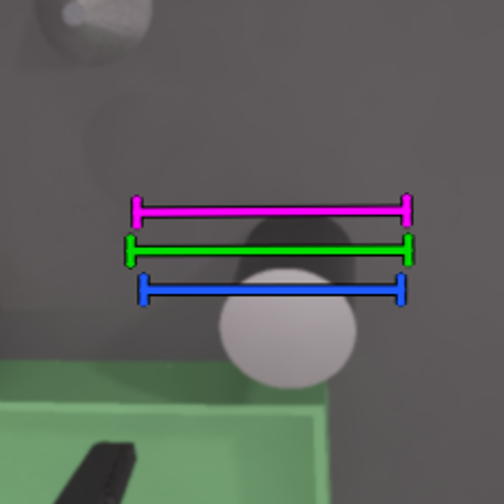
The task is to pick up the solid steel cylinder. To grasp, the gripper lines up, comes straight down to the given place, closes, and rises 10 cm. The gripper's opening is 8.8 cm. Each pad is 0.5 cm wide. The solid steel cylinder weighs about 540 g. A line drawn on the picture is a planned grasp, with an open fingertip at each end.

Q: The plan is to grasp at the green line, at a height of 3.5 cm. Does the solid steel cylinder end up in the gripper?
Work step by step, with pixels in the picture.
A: Open fingertips: [130, 251] and [408, 250]
Way in: clear.
The fingers overlap it by 1.6 cm from their tips.
They meet a corner or a slope.
That's too steep for friction to hold.
Answer: No.
